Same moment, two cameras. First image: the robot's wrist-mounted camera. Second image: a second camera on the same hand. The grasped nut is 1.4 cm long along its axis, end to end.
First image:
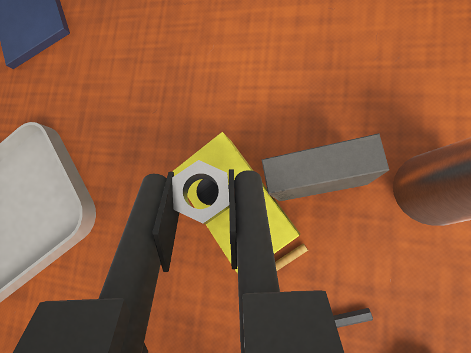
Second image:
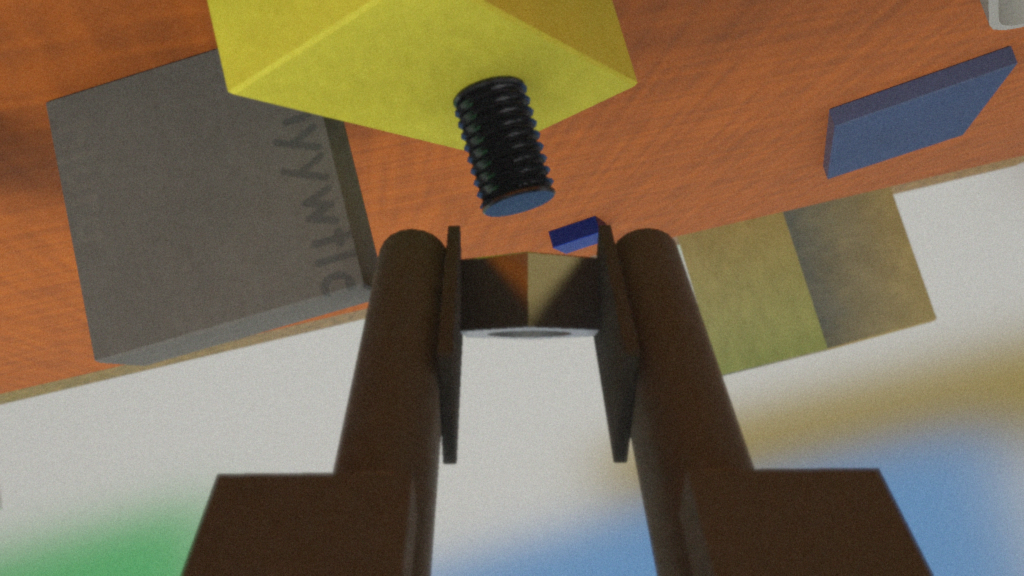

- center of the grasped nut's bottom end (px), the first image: x=203, y=194
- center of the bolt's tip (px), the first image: x=209, y=190
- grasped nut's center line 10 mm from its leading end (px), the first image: x=201, y=192
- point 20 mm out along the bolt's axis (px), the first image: x=195, y=186
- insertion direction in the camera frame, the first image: [0.25, 0.15, 0.96]
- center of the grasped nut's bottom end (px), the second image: x=529, y=264
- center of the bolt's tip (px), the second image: x=519, y=204
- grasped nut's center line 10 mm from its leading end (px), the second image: x=529, y=315
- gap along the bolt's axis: 13.0 mm
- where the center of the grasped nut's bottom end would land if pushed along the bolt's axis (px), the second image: x=511, y=201
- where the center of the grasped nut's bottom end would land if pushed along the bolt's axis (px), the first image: x=212, y=197
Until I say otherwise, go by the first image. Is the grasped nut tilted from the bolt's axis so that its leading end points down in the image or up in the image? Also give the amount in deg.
6 degrees down
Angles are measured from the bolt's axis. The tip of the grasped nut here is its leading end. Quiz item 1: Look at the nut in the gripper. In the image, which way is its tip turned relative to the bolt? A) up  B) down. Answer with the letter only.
B
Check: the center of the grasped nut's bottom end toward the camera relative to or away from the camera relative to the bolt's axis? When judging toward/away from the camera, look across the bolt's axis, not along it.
toward
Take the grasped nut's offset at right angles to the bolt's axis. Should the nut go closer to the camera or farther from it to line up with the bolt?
Farther
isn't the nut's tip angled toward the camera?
no
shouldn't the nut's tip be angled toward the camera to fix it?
yes
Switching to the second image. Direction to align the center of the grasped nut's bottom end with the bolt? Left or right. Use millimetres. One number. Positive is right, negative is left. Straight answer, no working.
+1.4
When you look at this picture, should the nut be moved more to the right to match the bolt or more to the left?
right
